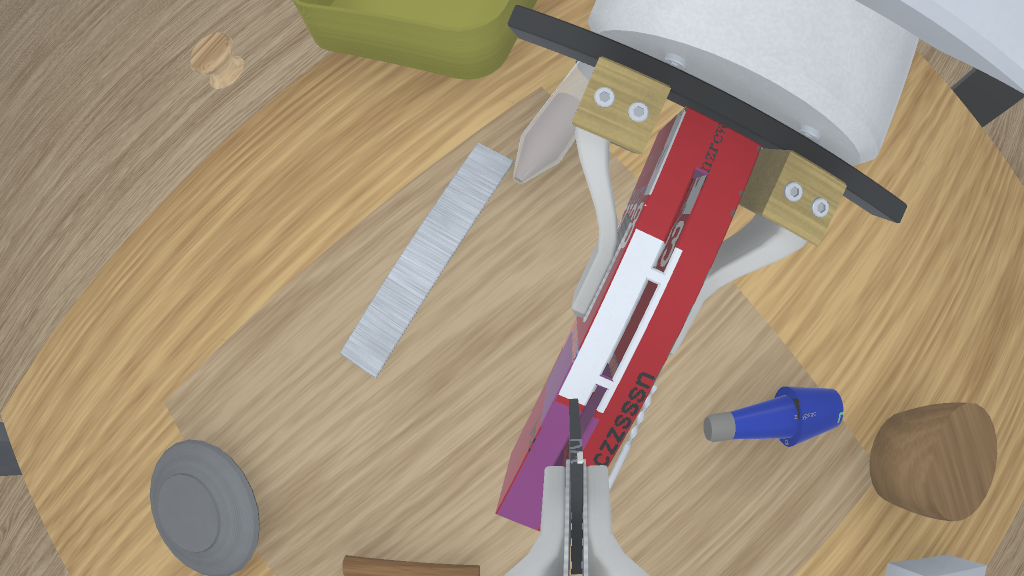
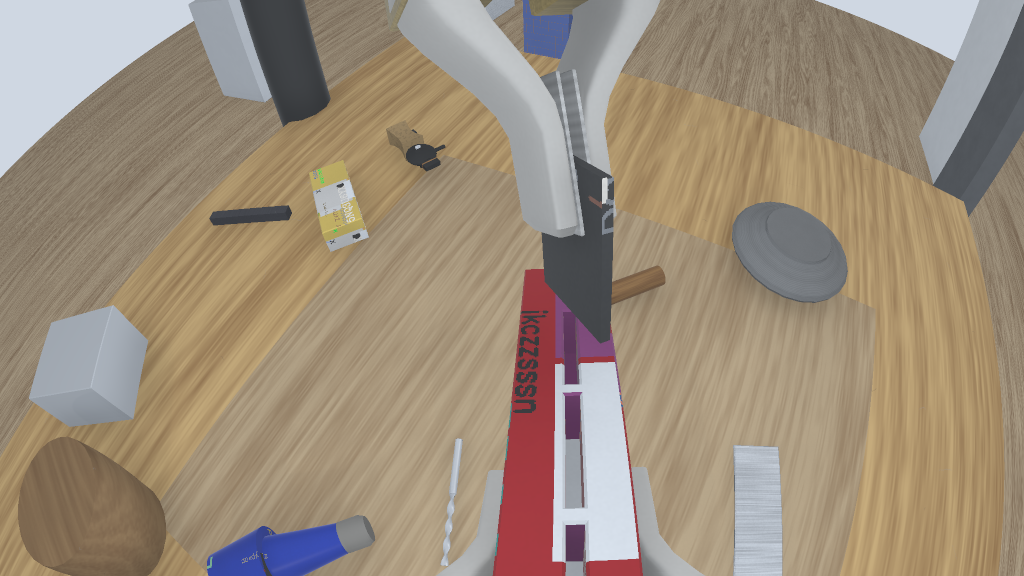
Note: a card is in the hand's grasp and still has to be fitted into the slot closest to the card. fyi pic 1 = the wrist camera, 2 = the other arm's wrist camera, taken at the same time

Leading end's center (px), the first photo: x=574, y=446
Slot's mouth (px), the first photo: x=579, y=430
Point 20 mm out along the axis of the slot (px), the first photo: x=580, y=470
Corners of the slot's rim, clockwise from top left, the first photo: x=596, y=385, x=606, y=390, x=563, y=472, x=553, y=468
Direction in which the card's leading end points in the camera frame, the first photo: [0.09, -0.12, 0.99]
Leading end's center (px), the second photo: x=574, y=309
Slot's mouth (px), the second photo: x=570, y=343
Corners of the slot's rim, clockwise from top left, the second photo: x=563, y=310, x=575, y=310, x=579, y=382, x=564, y=383
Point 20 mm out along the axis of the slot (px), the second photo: x=568, y=258
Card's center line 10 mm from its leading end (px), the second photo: x=573, y=266
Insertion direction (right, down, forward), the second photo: [0.08, 0.85, 0.52]
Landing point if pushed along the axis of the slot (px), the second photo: x=575, y=340
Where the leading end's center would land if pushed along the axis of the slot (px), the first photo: x=574, y=432
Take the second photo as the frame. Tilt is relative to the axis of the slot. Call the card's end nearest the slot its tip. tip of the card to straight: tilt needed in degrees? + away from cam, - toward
-2°
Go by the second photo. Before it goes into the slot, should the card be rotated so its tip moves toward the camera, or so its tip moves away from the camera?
It should be rotated so its tip moves toward the camera.
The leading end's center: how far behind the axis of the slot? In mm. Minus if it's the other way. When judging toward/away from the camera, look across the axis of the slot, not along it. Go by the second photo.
+1.0
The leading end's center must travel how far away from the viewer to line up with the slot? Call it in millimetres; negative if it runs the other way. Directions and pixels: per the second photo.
-1.0
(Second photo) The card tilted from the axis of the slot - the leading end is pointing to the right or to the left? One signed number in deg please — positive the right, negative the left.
0
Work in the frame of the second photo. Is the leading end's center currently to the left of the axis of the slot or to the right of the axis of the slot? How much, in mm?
1.0 mm right
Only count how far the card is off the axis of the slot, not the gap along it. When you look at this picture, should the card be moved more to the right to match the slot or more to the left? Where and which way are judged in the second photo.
left
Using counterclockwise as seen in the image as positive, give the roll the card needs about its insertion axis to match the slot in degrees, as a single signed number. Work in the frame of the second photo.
-26
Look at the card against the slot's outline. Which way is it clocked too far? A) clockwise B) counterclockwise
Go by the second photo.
B
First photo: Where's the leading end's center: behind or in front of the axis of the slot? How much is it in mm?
0.4 mm behind
